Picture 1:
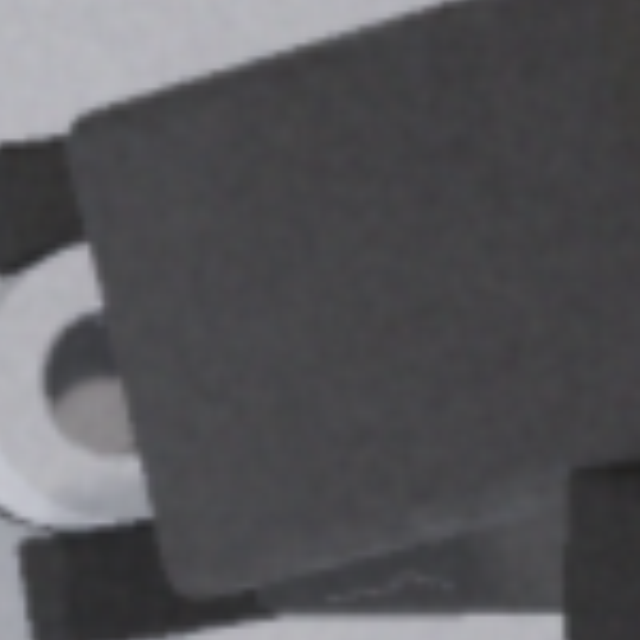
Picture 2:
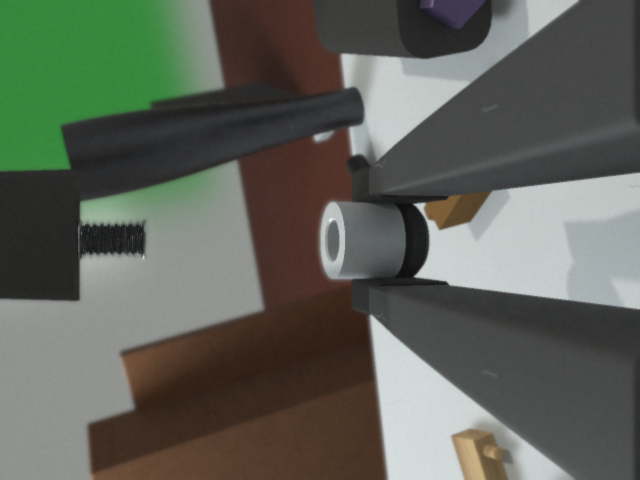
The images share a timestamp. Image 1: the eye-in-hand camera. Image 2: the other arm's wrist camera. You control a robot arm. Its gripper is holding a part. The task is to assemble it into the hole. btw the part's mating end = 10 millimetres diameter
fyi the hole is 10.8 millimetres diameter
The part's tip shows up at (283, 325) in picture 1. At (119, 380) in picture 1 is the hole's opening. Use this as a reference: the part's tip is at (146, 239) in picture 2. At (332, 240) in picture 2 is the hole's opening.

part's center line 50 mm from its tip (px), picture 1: (539, 248)
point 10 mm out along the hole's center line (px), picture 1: (150, 370)
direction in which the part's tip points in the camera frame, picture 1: [-0.27, 0.12, 0.95]
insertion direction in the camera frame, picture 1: [-0.27, 0.12, 0.95]
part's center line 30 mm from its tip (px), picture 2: (7, 239)
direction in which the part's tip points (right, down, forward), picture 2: [0.95, 0.00, 0.31]
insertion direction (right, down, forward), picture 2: [0.95, 0.00, 0.31]
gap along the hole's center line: 46.8 mm
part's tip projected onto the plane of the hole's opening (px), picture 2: (332, 239)
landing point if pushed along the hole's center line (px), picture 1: (121, 377)
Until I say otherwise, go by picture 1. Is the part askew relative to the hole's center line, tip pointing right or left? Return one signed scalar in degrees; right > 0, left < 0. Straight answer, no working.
0
